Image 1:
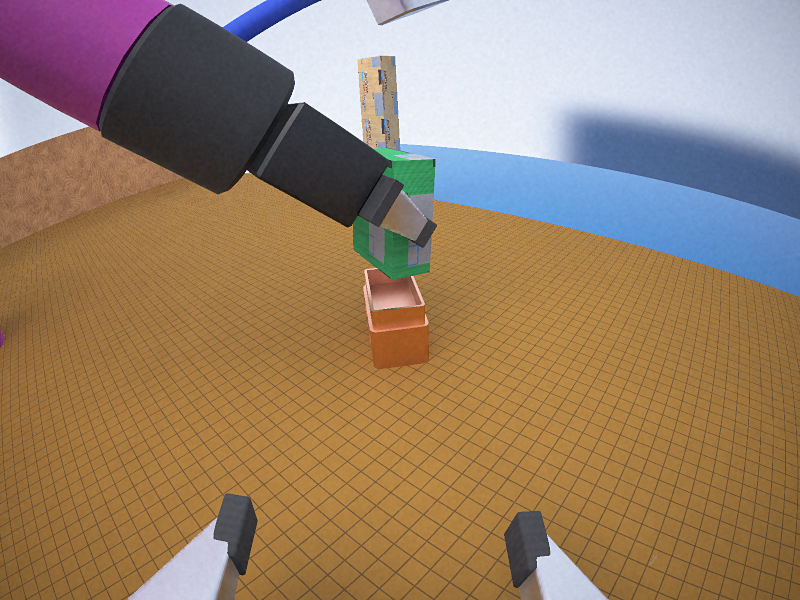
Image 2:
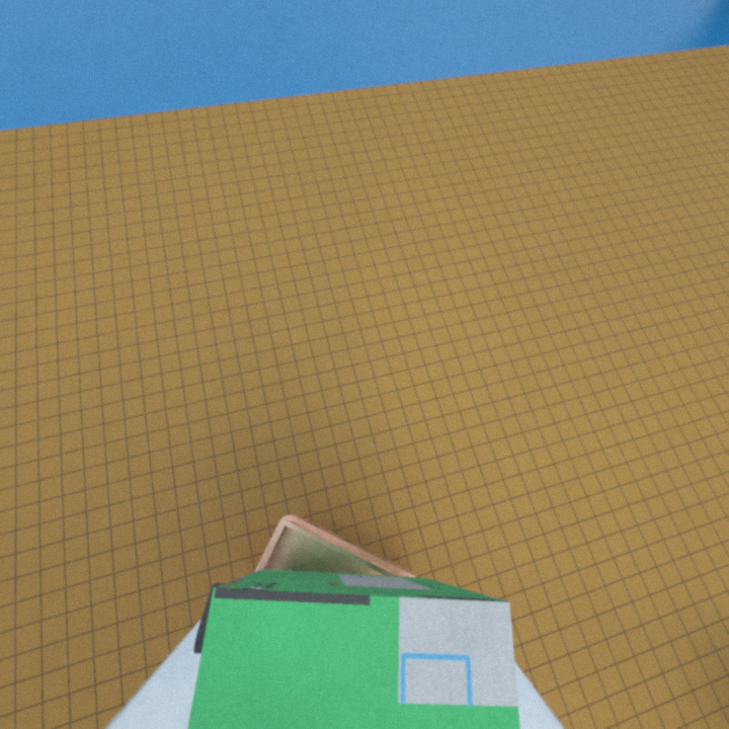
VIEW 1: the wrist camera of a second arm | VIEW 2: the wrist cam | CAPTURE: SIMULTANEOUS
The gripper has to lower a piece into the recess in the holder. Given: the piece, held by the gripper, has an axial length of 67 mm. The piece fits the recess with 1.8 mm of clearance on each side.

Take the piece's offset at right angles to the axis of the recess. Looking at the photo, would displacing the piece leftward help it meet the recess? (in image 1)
No

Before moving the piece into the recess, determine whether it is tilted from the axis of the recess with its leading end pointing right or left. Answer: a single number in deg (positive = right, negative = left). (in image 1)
-4

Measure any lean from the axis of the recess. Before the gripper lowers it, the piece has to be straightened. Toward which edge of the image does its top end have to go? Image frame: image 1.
Left

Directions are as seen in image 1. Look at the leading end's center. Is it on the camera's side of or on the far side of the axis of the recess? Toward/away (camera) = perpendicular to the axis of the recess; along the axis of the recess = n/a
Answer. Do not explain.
Camera's side

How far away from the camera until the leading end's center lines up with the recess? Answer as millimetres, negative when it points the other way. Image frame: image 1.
2.1

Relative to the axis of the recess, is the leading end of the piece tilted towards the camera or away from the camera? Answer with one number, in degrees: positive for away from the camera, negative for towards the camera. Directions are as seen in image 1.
-1

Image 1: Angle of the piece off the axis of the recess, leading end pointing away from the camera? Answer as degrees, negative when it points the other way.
-1

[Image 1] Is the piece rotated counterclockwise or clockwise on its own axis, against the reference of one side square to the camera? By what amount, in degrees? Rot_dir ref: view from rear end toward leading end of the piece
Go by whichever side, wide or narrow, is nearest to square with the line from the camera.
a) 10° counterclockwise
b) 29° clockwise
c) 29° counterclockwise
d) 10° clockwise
c

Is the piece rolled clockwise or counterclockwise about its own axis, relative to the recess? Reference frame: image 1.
Counterclockwise

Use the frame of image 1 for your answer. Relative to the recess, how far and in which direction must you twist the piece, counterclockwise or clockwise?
Twist it 21° clockwise.
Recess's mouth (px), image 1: (391, 285)
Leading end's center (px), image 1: (389, 260)
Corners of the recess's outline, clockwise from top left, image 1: (366, 270), (406, 265), (422, 304), (374, 310)
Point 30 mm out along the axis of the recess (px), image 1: (388, 242)
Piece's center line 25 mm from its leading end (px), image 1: (389, 222)
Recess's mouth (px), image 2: (336, 600)
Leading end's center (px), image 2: (342, 618)
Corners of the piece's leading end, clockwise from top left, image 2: (262, 569), (425, 577), (426, 670), (248, 664)
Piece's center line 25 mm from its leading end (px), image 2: (346, 633)
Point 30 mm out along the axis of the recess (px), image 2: (338, 621)
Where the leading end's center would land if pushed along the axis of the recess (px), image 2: (340, 605)
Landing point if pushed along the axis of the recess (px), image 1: (390, 287)

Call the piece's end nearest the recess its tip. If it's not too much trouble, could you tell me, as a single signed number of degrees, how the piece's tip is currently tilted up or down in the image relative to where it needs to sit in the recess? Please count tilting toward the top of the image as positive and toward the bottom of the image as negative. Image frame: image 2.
-4°
